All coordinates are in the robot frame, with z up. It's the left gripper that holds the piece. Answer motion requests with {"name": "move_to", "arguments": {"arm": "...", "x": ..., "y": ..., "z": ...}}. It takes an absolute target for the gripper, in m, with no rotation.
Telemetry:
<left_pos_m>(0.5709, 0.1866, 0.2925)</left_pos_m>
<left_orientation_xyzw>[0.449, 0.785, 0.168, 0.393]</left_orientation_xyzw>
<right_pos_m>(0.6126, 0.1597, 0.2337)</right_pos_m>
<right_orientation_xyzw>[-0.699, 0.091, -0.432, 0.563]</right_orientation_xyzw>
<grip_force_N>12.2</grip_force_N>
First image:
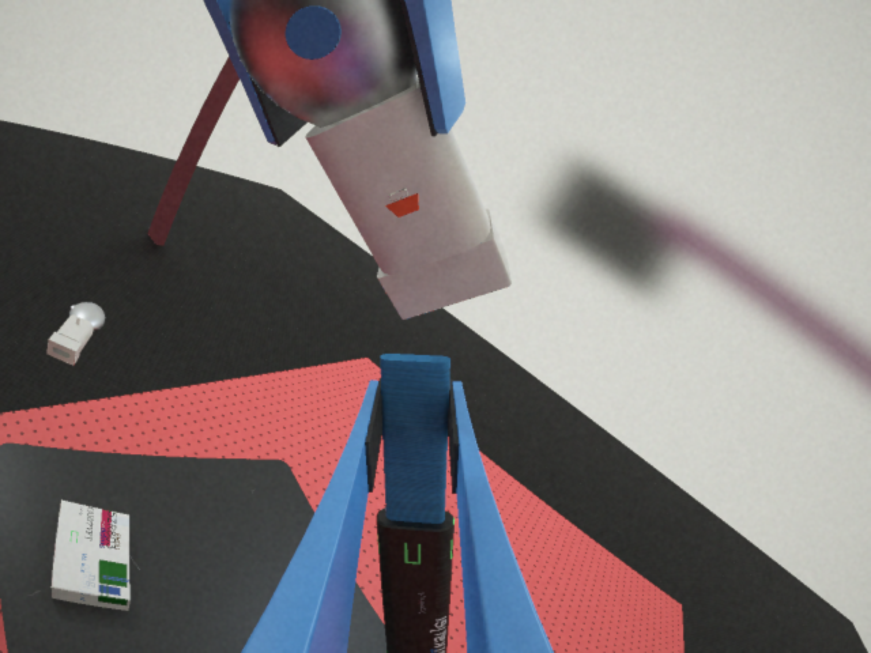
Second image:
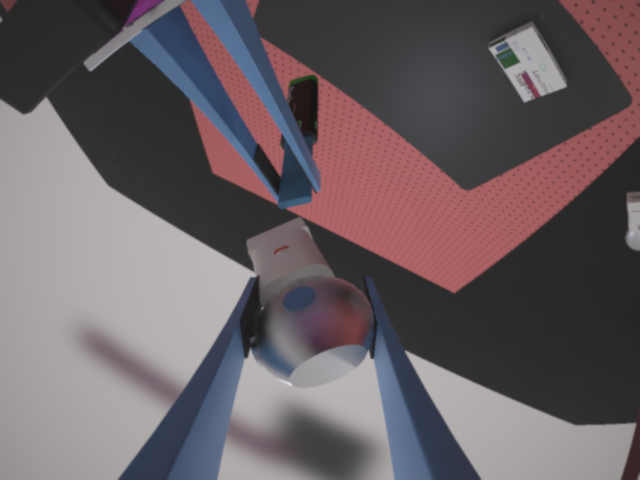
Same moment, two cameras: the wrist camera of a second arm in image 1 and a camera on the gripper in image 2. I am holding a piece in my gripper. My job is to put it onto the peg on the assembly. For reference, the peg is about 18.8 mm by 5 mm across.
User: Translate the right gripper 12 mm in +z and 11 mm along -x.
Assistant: {"name": "move_to", "arguments": {"arm": "right", "x": 0.6016, "y": 0.1597, "z": 0.2457}}
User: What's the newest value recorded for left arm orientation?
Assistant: [0.449, 0.785, 0.168, 0.393]
